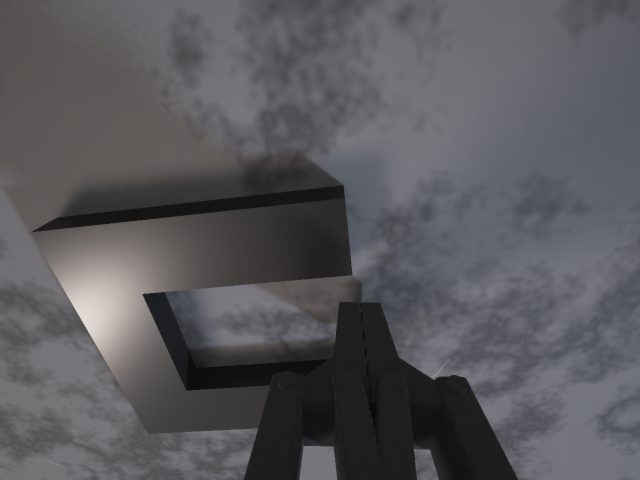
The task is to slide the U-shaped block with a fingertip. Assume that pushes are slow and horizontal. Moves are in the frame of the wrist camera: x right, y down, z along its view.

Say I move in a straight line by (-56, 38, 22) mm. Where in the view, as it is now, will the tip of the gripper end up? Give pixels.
(216, 403)

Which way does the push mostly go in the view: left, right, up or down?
left

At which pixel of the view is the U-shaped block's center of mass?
(210, 332)

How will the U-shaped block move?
It slides, and turns clockwise by about 30° (seen from above).

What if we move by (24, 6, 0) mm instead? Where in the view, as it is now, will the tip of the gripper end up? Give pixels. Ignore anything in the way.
(427, 341)
